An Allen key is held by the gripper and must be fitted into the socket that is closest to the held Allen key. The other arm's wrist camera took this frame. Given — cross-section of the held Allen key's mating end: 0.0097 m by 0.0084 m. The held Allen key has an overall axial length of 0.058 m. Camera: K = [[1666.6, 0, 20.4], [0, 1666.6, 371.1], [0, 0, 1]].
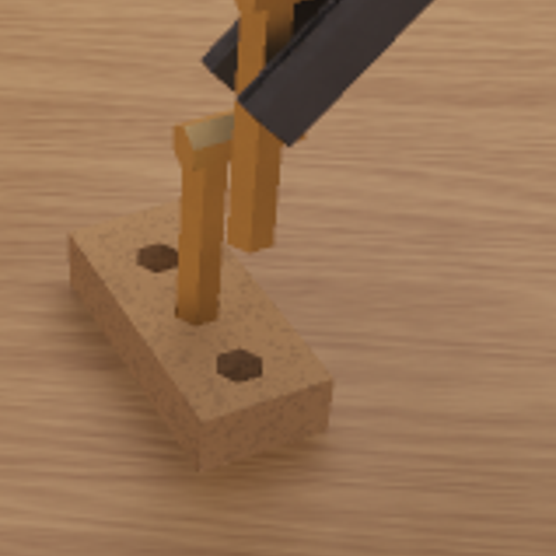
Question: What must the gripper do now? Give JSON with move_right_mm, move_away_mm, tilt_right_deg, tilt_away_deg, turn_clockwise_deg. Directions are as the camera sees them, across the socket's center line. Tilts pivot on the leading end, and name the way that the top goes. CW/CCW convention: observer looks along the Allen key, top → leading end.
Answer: {"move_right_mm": -0.1, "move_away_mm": -0.1, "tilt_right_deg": 0, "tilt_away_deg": 0, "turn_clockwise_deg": 0}
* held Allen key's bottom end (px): (250, 239)
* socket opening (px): (239, 365)
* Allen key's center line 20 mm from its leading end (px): (256, 149)
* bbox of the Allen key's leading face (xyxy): [229, 225, 270, 252]
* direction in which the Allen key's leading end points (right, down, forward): [0.04, 0.72, 0.69]
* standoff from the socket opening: 31.7 mm
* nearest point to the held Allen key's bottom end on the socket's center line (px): (249, 239)
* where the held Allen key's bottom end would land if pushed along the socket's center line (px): (239, 365)
